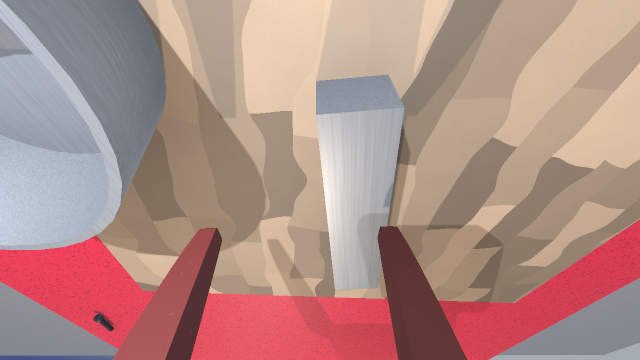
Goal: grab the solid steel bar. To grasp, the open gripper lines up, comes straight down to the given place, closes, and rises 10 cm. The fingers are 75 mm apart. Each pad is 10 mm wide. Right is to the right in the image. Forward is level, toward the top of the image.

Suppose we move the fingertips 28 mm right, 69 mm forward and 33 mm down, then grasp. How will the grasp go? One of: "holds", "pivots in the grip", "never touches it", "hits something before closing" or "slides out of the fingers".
never touches it

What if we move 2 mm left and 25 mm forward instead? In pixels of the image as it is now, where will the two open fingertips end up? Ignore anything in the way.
(197, 196) and (383, 194)

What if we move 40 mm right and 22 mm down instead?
(305, 198) and (446, 197)

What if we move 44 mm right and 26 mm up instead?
(312, 286) and (499, 284)
